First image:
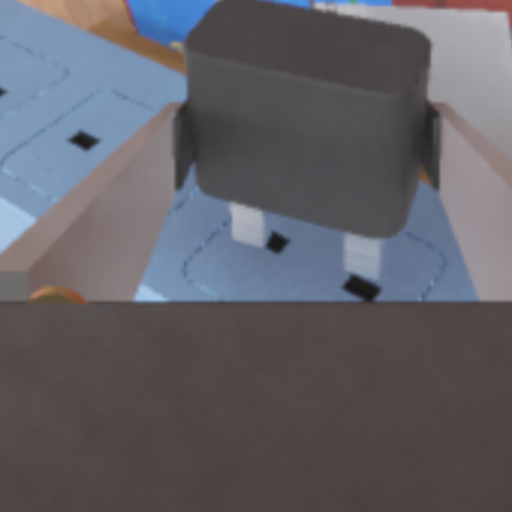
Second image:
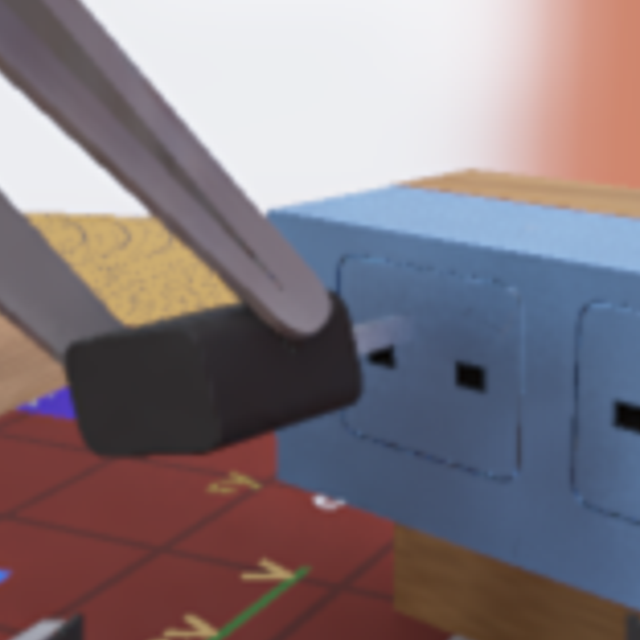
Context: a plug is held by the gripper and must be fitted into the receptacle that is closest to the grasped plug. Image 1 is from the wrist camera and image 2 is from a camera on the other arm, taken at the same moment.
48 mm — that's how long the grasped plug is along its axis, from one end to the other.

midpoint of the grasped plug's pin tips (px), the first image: (307, 252)
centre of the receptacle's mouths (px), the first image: (315, 263)
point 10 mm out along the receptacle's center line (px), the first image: (315, 229)
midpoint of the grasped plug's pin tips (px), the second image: (358, 332)
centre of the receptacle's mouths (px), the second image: (424, 365)
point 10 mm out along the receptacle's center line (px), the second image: (386, 377)
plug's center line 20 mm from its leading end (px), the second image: (273, 356)
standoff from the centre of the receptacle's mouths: 13.3 mm
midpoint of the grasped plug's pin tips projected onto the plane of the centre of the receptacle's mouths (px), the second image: (409, 317)
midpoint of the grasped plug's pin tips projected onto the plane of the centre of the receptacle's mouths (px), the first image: (307, 299)
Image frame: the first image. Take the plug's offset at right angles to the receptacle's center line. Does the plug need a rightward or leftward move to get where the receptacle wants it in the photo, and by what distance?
Rightward, 1.6 mm
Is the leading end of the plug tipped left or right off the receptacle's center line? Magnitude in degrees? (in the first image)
0°
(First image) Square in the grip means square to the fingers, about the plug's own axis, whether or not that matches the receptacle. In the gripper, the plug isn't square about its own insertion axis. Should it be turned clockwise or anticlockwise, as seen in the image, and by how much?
anticlockwise, 19°
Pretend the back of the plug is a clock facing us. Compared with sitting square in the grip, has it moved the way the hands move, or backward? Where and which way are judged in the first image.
It has moved the way the hands move, 19°.
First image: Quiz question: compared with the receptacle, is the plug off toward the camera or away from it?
Toward it
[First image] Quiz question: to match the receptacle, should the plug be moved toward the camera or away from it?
Away from it
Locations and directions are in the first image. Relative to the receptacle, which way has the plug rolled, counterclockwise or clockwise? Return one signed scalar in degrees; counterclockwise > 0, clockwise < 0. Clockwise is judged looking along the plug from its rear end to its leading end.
+15
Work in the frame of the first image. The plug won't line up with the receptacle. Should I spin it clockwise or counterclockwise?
Spin it 15° clockwise.
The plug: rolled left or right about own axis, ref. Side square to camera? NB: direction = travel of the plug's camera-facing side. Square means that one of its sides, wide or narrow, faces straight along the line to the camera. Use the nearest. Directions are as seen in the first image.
left
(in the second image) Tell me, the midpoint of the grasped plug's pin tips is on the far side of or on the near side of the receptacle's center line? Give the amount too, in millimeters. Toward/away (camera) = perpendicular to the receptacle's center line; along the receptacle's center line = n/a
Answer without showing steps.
0.2 mm to the far side
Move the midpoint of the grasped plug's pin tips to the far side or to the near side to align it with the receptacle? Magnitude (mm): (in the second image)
0.2 mm to the near side
